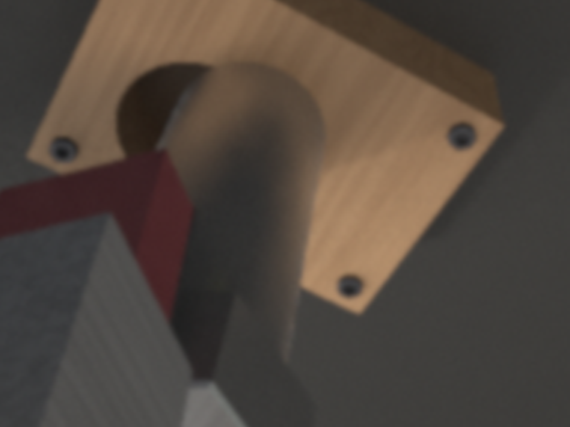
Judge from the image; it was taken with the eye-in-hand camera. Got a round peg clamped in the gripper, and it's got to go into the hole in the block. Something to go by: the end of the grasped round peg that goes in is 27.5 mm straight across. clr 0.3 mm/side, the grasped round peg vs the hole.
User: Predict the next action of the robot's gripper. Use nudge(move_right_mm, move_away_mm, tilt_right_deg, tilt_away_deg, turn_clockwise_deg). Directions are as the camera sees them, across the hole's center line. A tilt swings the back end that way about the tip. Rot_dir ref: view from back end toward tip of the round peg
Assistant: nudge(-10.3, 4.1, 3, 3, 0)
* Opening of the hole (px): (191, 131)
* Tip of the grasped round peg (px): (250, 133)
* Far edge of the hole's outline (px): (176, 192)
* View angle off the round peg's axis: 26.9 degrees
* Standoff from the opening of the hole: 2.2 mm
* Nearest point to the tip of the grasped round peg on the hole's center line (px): (189, 137)
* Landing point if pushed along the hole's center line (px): (251, 127)
